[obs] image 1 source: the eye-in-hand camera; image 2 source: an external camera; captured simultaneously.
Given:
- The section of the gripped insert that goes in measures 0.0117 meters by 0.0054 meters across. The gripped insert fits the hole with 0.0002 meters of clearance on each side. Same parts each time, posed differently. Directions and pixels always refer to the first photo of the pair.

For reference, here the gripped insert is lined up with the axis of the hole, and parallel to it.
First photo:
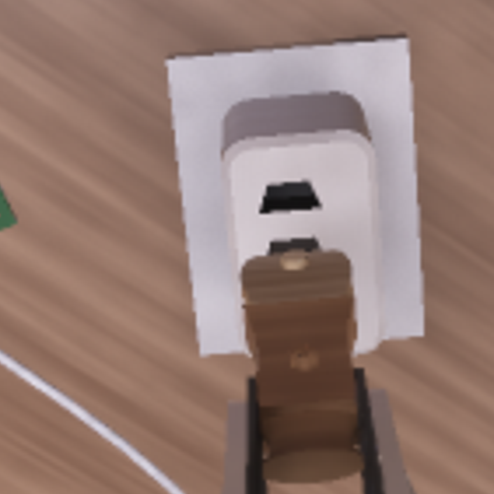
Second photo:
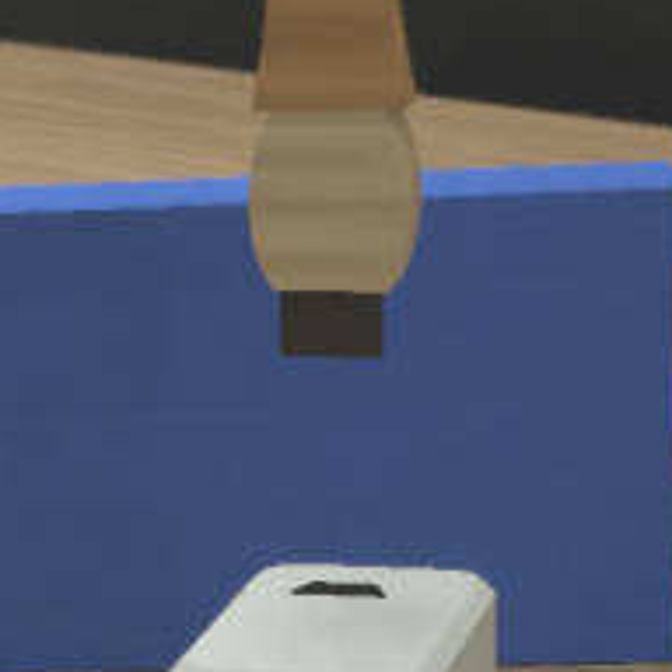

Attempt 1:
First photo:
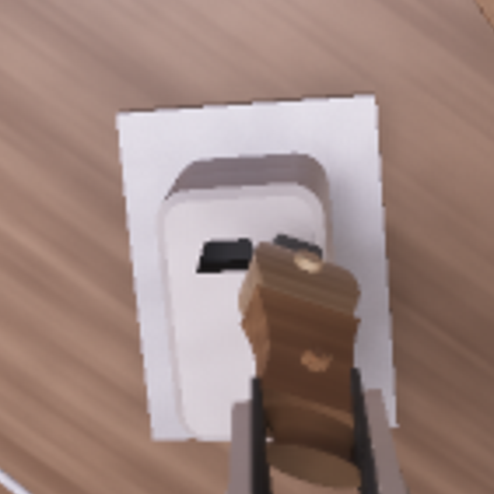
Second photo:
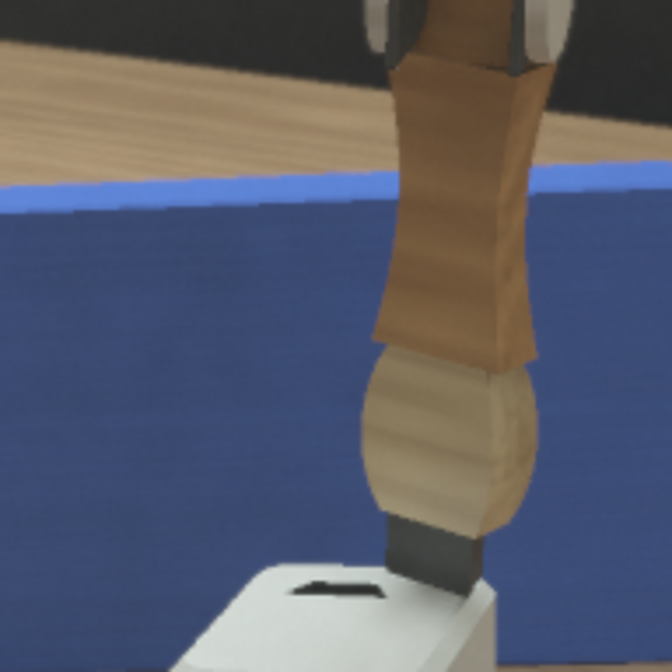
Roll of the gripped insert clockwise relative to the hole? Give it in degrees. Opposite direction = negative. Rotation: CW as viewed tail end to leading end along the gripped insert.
+25
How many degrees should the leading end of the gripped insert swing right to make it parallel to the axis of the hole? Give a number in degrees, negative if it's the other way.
+7
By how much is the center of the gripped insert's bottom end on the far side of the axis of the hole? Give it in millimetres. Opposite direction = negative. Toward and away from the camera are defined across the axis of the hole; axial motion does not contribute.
-4
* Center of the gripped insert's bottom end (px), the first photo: (294, 252)

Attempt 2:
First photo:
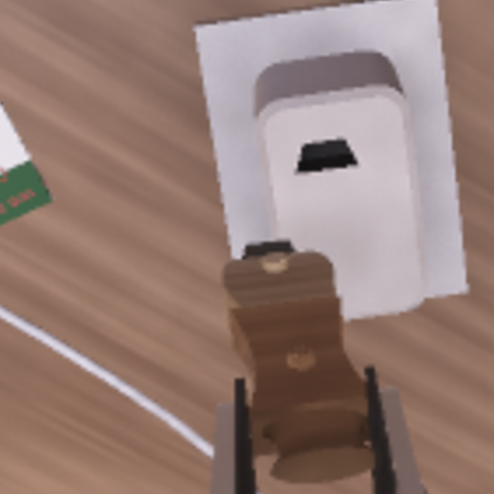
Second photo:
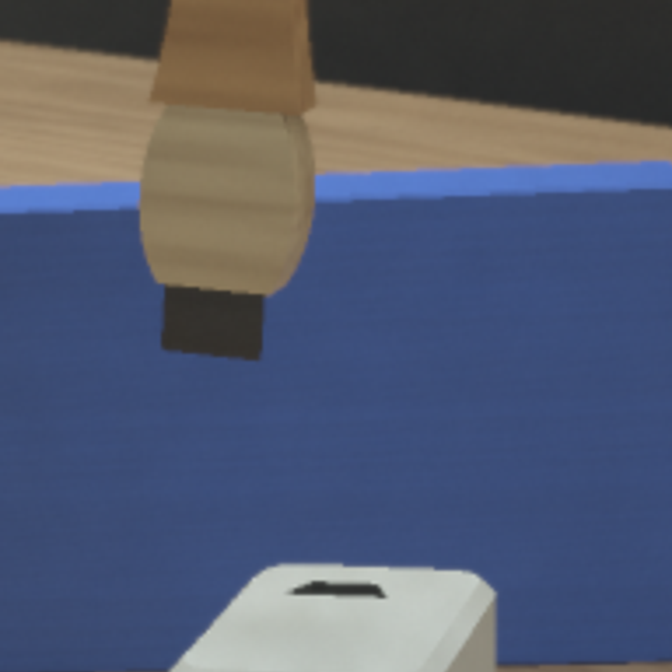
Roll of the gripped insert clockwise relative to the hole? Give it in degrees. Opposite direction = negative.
+3
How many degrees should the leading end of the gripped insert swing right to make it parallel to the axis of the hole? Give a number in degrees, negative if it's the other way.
+5
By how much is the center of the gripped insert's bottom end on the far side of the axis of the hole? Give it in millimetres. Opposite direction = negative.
+7
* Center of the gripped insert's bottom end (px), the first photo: (268, 255)

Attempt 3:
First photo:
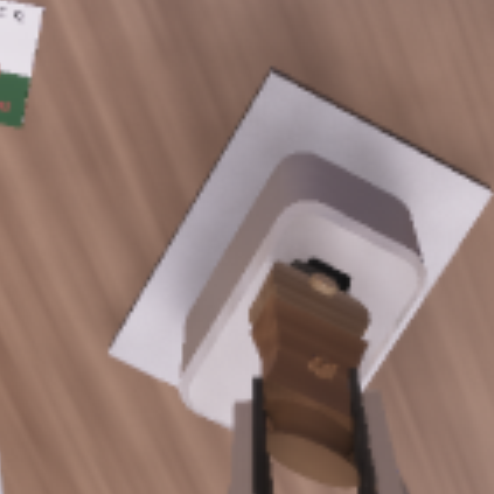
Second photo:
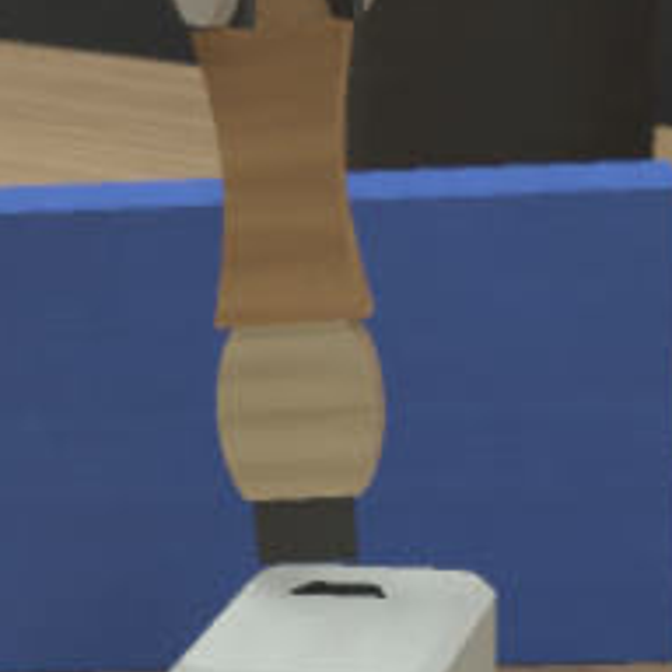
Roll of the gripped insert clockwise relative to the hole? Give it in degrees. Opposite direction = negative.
-3
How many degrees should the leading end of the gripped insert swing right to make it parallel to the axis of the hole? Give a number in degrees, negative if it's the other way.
-1
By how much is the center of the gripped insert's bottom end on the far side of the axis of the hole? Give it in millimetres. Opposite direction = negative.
-2
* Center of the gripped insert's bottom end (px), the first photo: (308, 280)

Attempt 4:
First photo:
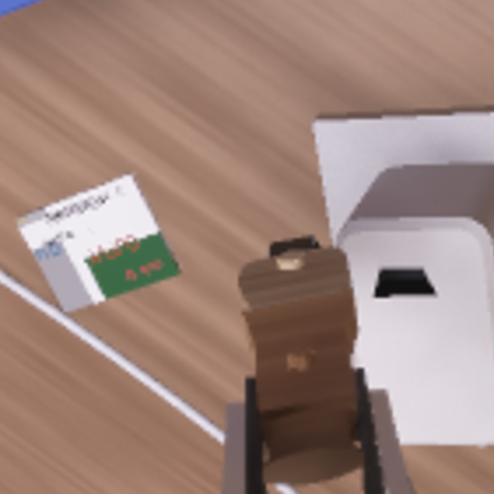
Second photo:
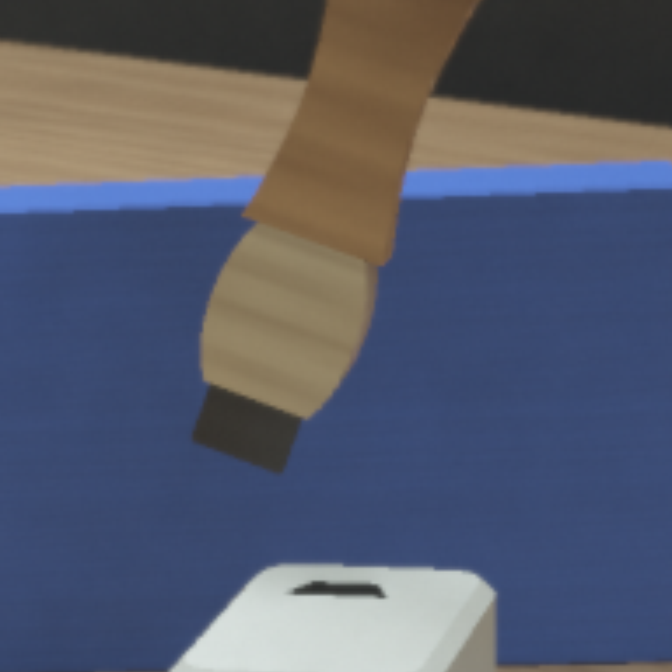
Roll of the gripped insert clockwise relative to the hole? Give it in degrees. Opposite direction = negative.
-2
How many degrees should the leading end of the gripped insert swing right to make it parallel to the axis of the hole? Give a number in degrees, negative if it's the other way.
+20
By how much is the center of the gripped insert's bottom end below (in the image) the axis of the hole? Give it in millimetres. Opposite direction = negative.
-9
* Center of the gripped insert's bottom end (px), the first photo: (294, 252)

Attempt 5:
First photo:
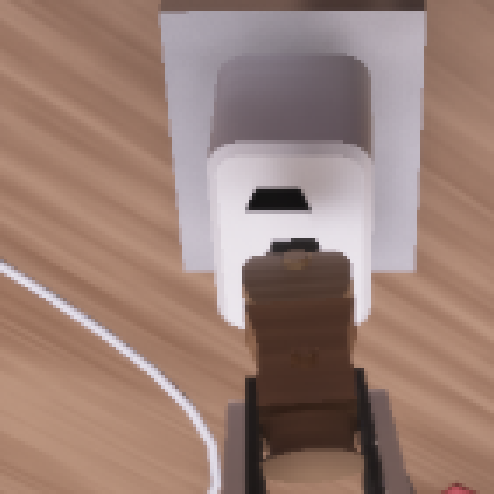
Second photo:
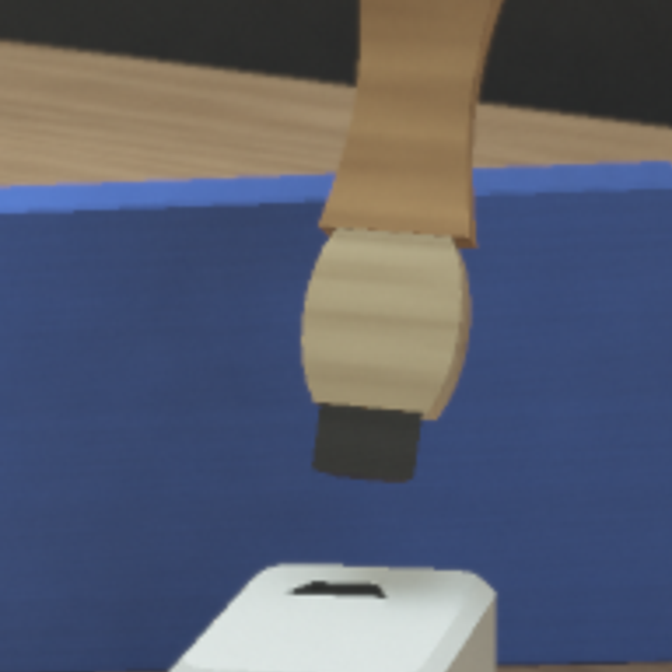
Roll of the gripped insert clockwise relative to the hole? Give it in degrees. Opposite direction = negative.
-2
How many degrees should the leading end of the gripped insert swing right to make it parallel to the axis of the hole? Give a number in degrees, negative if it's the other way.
+3
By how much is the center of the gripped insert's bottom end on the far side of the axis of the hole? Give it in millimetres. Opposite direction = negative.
0
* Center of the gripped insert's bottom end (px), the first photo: (294, 252)
